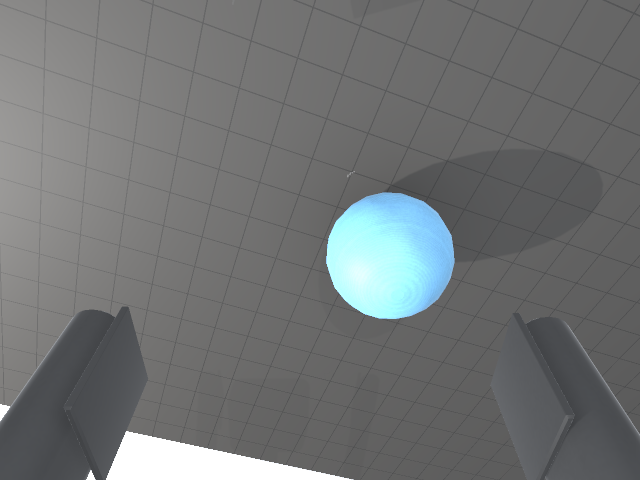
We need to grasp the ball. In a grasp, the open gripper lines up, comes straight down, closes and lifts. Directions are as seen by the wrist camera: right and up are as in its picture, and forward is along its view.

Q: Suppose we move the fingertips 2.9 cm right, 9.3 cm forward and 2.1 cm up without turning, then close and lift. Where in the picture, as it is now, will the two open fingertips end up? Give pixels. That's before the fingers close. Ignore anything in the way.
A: (306, 236) and (481, 239)

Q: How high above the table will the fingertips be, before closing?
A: 3.2 cm

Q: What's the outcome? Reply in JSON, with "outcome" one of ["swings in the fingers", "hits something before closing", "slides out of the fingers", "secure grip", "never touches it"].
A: {"outcome": "secure grip"}

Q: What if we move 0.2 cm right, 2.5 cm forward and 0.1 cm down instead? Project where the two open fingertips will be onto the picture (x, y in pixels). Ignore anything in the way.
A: (189, 324) and (469, 329)

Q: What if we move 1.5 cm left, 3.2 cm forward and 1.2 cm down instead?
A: (132, 363) and (395, 367)

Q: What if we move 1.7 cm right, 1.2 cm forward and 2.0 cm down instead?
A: (237, 422) and (555, 428)

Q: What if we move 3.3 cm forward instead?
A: (189, 315) and (450, 319)
